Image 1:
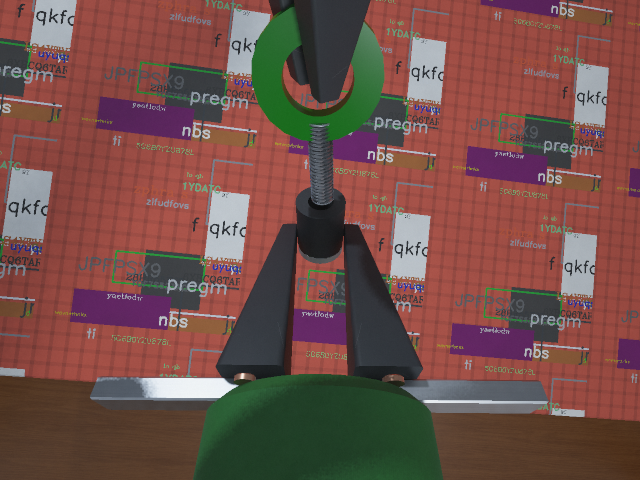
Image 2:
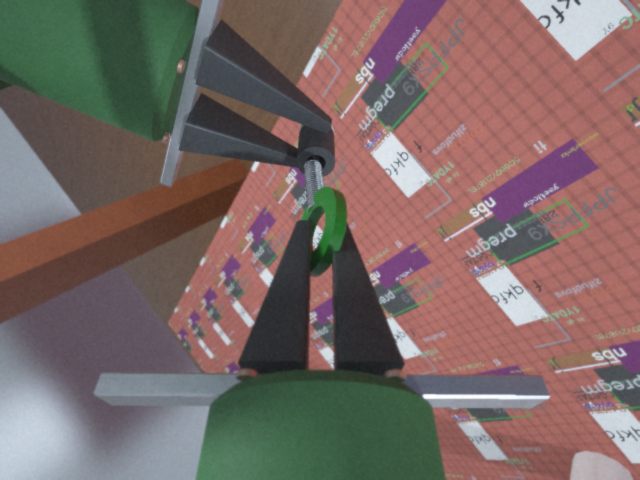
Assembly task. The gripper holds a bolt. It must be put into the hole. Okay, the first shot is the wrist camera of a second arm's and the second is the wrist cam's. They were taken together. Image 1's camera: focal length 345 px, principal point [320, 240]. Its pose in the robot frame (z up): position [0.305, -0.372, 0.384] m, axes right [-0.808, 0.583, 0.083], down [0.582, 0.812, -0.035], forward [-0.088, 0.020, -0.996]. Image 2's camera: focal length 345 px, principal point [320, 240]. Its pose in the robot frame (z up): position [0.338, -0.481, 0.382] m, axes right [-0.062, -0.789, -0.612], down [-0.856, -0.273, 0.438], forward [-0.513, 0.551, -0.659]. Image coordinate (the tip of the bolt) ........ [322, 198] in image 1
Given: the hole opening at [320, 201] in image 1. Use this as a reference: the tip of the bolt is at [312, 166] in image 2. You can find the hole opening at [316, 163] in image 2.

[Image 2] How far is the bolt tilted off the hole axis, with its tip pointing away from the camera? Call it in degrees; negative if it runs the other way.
0.5

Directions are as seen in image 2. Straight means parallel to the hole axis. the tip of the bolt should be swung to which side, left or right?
right

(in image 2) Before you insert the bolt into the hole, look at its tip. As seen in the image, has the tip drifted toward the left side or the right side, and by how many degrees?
The left side, 4.4 degrees
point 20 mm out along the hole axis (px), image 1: [321, 153]
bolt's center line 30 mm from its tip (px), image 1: [319, 116]
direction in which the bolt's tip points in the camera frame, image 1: [0.04, 0.72, 0.70]
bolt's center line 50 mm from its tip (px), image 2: [320, 250]
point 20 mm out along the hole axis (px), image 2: [315, 192]
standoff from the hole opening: 2.4 mm
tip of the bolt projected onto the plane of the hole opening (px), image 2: [312, 163]
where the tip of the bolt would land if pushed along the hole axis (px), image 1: [322, 204]

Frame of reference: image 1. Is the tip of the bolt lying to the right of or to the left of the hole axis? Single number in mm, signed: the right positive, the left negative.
0.6
